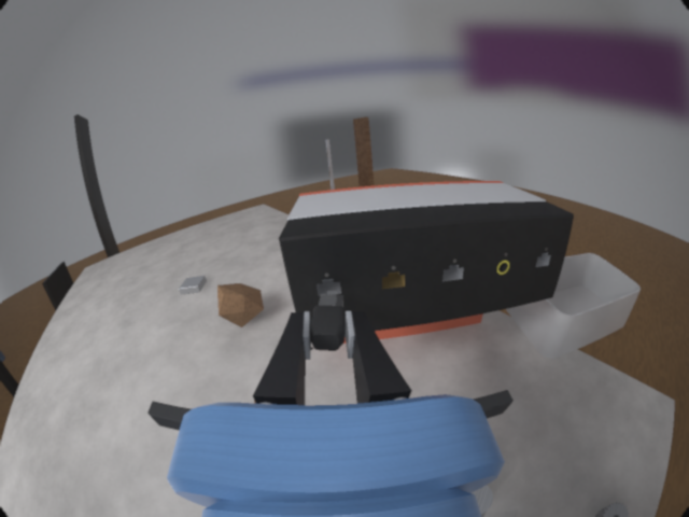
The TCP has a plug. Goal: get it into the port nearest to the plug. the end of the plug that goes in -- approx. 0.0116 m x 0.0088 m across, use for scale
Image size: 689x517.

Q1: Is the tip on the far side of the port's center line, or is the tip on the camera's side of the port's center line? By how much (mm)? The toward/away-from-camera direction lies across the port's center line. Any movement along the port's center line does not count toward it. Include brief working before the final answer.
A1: Tip at (332, 299), port at (328, 288)
Gap along the axis ≈ 5.6 mm
Pushed straight in, it lands at (332, 293)
Its miss has a component of 4.9 px away from the camera
Scale that way ≈ 1.57 px/mm
Offset = 4.9 / 1.57 = 3.1 mm
=> Far side, 3.1 mm
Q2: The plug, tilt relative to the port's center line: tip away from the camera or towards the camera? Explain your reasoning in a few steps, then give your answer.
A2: Tip at (332, 299)
30 mm back along its center line: (327, 335)
If it were straight, that would be at (332, 340)
The difference has a component of 4.6 px towards the camera
At about 1.7 px/mm, that's 4.6 / 1.7 = 2.7 mm
Its rear end leans asin(2.7 / 30) = 5° that way, so its tip points away from the camera
=> Away
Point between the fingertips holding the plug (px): (327, 323)
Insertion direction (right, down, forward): [-0.04, -0.44, 0.90]
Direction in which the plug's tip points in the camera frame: [0.03, -0.35, 0.93]
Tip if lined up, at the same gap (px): (328, 294)
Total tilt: 7°
